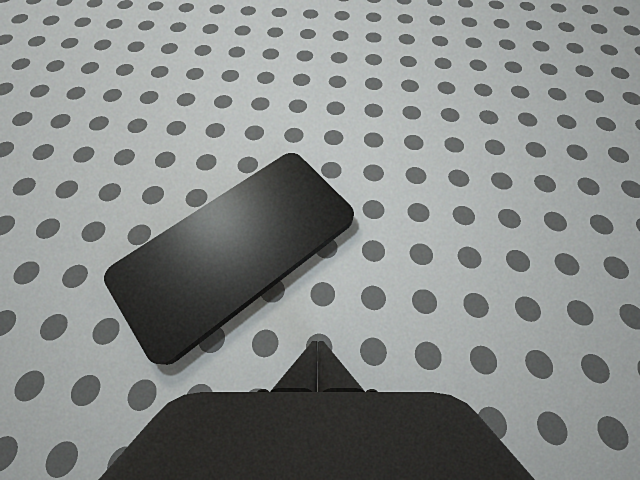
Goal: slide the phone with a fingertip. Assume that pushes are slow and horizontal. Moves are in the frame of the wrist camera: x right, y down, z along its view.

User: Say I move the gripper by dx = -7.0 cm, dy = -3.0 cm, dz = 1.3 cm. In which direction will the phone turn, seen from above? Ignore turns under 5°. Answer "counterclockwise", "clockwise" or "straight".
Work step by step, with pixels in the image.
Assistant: The push goes from (317, 350) to (197, 292).
In the image, it goes mostly left.
The center of mass is at (236, 245).
The push's line passes below the center of mass.
Pushing left, below the center of mass, turns it clockwise.
Answer: clockwise

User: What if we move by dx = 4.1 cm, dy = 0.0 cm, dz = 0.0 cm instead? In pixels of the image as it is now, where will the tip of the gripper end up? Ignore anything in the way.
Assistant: (393, 350)

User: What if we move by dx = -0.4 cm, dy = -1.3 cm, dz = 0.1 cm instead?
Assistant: (310, 325)

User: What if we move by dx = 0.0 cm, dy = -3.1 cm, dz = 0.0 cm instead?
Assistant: (317, 294)
